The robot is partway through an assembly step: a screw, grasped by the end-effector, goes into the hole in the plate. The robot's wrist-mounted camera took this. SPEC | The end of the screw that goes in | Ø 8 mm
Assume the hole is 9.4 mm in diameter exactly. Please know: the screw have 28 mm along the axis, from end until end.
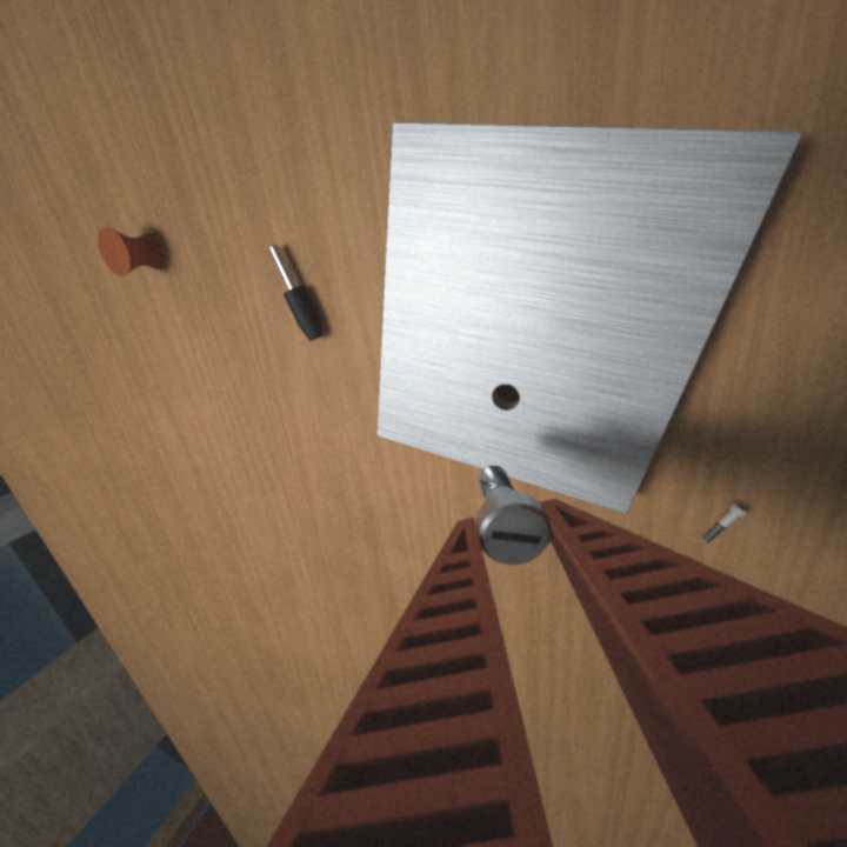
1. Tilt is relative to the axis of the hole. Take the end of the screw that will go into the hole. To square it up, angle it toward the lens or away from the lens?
Toward the lens
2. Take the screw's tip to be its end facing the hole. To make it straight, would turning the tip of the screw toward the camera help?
Yes
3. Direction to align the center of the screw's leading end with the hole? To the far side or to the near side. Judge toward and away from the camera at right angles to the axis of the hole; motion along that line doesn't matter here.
Near side
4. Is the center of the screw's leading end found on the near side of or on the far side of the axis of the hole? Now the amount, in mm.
Far side, 11.0 mm
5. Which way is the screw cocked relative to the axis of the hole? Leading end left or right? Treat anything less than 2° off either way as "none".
Left
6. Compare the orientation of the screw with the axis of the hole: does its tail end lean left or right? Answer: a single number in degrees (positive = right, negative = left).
19
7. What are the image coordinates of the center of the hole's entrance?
(505, 397)
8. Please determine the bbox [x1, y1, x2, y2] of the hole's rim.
[491, 383, 519, 410]
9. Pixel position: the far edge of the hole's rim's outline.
(499, 408)
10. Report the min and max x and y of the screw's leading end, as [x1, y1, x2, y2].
[479, 464, 506, 489]
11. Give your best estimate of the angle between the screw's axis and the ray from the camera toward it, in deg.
28°
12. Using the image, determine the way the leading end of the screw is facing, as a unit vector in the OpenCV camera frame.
[0.00, -0.31, 0.95]
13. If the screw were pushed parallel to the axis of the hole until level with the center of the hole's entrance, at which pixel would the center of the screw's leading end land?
(512, 434)
